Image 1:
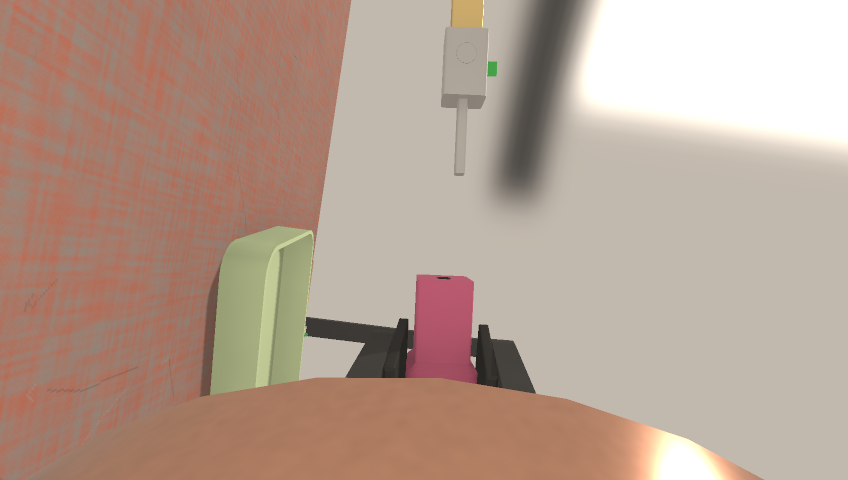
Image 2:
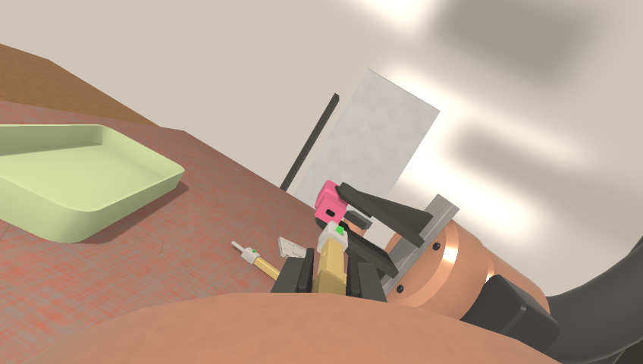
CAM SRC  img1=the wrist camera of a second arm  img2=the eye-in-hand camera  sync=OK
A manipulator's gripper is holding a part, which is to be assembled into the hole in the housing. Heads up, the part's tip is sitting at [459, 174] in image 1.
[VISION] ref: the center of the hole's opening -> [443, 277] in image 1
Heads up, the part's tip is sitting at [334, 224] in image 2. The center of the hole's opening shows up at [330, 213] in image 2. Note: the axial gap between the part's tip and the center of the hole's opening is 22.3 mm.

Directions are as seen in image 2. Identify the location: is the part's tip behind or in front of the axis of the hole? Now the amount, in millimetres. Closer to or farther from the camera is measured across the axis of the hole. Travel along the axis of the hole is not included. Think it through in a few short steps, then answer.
Image 2: tip at [334, 224], hole at [330, 213]
Image 1: tip at [459, 174], hole at [443, 277]
Let g be the gap along the axis, d the offset away from image 2's camera, and s the offset to the right in image 2
s ≈ 2.3 mm
In image 2 it looks 4.9 mm out along the axis: 0.28 g + 0.96 d - 0.02 s = 4.9
In image 1 it looks 22.1 mm out along the axis: 1.0 g - 0.05 d - 0.08 s = 22.1
Solving: g = 22.2 mm, d = -1.3 mm
So: In front, 1.3 mm

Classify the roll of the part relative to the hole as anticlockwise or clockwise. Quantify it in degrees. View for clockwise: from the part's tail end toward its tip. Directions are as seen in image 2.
Clockwise, 2 degrees

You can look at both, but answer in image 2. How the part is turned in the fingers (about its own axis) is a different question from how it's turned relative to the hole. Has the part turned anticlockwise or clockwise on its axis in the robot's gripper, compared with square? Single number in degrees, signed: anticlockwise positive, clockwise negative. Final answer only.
-29
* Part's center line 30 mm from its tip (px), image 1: [465, 33]
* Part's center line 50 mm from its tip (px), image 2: [330, 272]
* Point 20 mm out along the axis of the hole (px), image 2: [328, 224]
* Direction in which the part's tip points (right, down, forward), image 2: [0.06, -0.18, 0.98]
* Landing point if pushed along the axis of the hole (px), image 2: [334, 211]
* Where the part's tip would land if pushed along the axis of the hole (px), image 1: [454, 279]

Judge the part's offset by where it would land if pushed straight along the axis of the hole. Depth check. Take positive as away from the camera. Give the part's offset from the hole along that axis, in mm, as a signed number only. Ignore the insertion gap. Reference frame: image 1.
-1.3

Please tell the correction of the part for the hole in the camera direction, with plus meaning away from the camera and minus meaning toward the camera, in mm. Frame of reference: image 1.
+1.3 mm

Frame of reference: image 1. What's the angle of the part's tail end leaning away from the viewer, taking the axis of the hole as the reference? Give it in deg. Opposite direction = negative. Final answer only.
0
